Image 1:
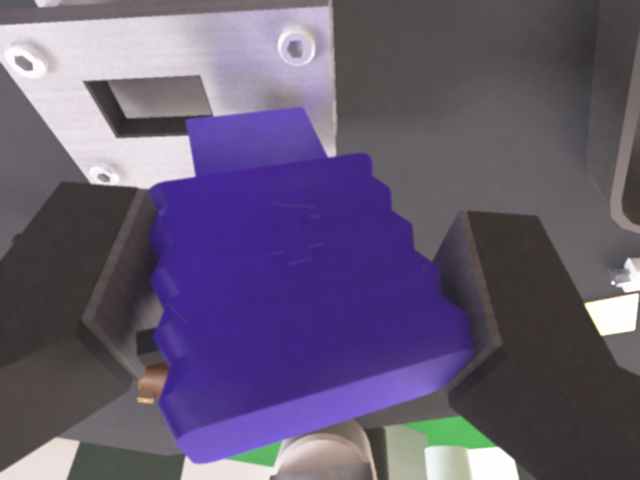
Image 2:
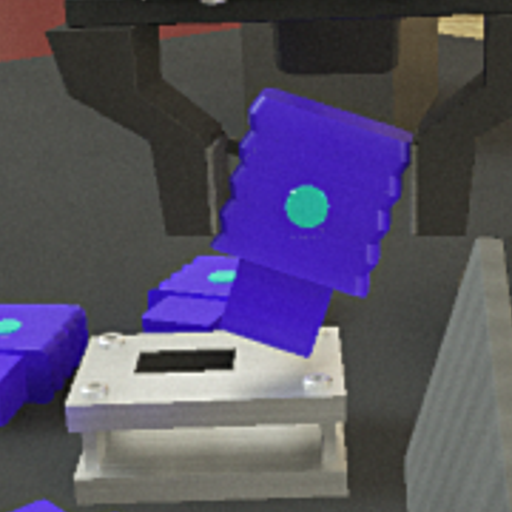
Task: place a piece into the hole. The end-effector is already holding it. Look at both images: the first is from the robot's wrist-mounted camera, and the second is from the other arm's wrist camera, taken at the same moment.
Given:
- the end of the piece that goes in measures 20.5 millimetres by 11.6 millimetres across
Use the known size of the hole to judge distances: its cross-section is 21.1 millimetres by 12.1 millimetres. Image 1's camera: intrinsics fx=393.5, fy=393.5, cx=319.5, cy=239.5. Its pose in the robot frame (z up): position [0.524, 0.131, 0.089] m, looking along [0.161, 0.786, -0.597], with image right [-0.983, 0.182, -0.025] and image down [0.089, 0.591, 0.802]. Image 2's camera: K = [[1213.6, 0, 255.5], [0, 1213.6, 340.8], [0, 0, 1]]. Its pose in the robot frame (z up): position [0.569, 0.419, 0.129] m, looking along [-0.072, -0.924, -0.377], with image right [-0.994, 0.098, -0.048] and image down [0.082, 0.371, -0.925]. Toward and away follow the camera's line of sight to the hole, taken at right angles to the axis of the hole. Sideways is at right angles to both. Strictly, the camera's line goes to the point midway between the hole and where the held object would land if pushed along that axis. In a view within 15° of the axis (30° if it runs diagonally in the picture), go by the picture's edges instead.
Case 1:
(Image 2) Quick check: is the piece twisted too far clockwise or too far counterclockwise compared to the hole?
clockwise
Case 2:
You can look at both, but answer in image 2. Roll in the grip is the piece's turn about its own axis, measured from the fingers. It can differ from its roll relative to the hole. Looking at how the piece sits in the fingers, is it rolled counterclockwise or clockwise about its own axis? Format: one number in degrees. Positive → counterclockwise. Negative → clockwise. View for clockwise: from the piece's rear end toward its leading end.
1
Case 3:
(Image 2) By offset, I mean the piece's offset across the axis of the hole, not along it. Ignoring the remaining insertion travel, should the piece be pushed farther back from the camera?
Yes.
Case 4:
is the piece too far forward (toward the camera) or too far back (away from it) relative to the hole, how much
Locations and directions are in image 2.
too far forward, 4.1 mm
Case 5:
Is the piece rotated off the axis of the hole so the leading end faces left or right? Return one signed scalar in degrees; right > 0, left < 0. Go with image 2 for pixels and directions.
-19
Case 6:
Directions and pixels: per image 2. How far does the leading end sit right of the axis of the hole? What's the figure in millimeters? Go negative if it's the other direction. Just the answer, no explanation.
18.3
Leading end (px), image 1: (248, 138)
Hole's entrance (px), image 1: (154, 109)
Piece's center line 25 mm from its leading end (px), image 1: (280, 237)
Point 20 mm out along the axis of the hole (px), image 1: (121, 183)
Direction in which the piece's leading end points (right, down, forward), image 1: [-0.30, -0.74, 0.60]
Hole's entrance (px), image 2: (185, 360)
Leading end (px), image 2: (267, 336)
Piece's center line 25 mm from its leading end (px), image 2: (301, 230)
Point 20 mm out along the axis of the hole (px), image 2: (179, 275)
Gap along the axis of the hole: 6.3 mm
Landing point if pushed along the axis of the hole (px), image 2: (269, 362)
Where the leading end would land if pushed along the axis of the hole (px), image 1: (252, 118)
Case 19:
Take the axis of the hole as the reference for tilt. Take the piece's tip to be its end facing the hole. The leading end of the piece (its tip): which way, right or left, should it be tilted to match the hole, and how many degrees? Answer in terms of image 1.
Right, 16°
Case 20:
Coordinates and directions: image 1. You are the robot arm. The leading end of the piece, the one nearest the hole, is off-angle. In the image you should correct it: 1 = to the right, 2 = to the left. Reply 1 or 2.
1
